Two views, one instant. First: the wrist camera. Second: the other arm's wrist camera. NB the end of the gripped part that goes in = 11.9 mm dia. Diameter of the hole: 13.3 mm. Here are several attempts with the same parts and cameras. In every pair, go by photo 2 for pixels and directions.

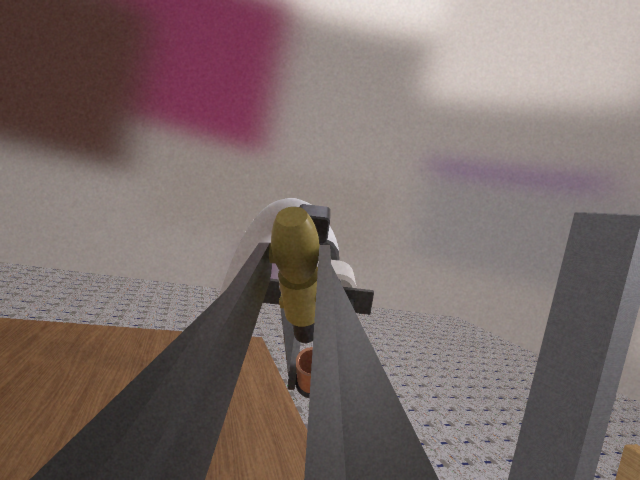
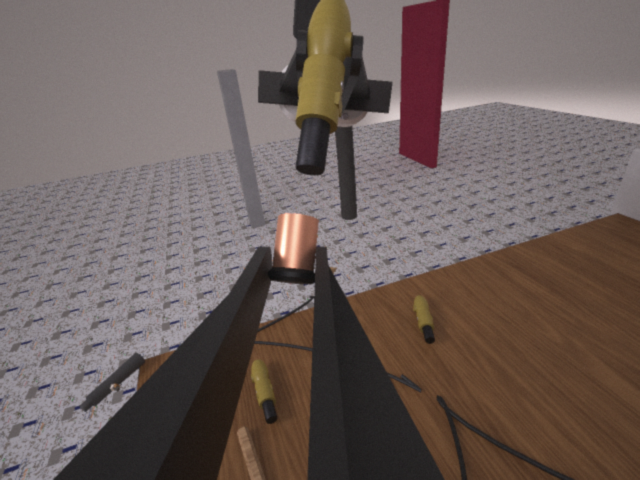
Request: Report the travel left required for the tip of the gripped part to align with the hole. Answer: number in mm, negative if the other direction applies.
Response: 2

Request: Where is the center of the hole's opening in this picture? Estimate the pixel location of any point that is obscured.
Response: [298, 218]

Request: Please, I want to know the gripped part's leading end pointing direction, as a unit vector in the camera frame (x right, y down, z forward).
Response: [-0.13, 0.98, -0.17]

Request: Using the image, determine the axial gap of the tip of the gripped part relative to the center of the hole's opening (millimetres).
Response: 19 mm

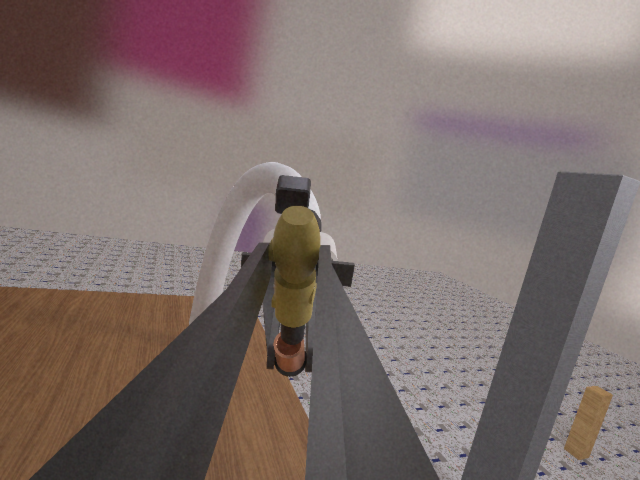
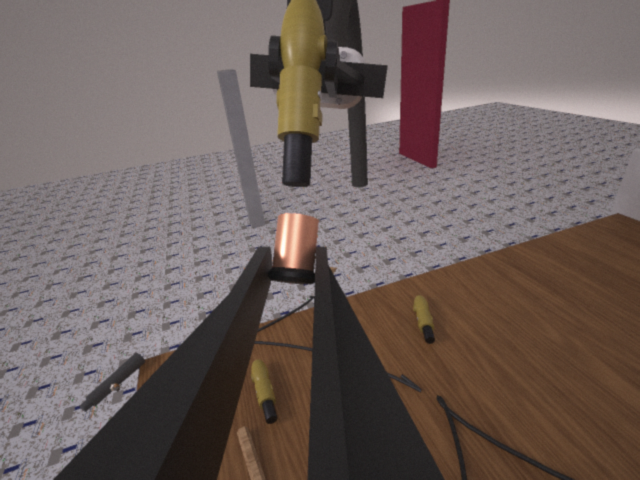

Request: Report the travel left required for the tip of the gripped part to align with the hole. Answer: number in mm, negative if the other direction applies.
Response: -2

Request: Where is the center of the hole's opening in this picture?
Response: [298, 218]

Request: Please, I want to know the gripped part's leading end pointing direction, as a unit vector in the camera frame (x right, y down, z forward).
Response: [-0.04, 1.00, -0.03]

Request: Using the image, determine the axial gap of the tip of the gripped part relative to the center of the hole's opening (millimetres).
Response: 15 mm
